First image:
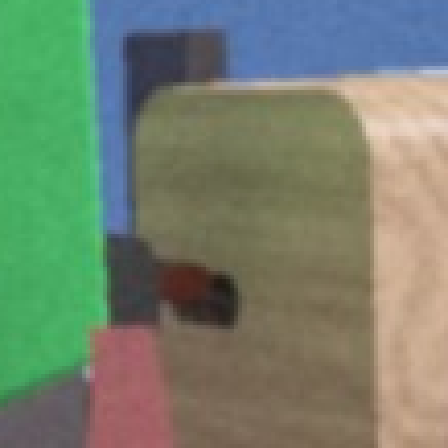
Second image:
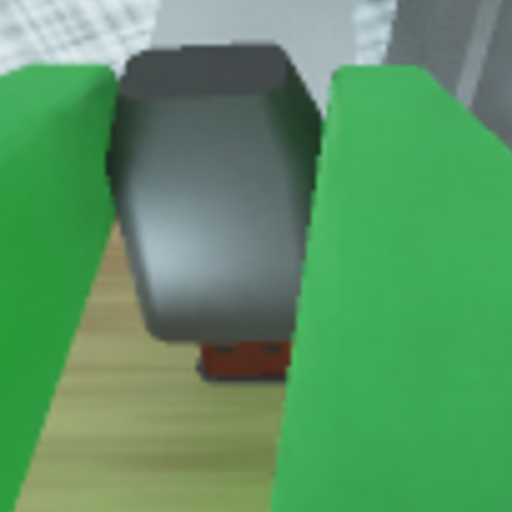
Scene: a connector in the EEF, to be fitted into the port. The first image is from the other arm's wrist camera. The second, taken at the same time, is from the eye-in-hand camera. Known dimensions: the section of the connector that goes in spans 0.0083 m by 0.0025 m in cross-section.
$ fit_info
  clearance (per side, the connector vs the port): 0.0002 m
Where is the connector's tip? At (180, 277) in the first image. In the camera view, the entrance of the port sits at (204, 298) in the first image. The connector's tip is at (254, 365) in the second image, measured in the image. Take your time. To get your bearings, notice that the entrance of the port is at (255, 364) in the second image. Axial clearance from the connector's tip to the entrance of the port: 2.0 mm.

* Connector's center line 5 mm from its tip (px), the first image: (125, 283)
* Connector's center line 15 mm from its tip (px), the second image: (230, 227)
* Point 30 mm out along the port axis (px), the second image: (234, 69)
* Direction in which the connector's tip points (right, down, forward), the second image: [0.07, 0.83, 0.56]
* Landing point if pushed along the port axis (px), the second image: (255, 381)
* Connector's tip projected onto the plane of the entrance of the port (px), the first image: (202, 275)
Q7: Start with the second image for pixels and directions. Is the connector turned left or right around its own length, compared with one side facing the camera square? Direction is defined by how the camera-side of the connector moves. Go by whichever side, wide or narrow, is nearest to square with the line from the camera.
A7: Left
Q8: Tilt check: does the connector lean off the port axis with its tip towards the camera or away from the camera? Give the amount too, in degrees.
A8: 1° towards
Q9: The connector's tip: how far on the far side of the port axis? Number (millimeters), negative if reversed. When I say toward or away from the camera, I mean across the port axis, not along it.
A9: -1.8
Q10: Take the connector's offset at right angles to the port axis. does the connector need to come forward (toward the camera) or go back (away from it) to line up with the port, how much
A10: back, 1.8 mm
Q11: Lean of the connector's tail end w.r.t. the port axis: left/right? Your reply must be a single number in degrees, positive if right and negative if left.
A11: -4
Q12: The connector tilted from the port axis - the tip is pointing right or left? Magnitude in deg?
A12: 4° right
